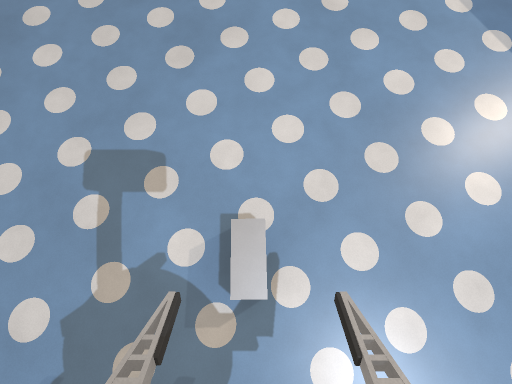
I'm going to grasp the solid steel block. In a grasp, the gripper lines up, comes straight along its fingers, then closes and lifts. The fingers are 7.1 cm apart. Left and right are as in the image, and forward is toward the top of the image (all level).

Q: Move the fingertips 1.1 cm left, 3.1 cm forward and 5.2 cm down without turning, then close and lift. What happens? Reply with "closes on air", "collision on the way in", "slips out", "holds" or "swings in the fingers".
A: holds
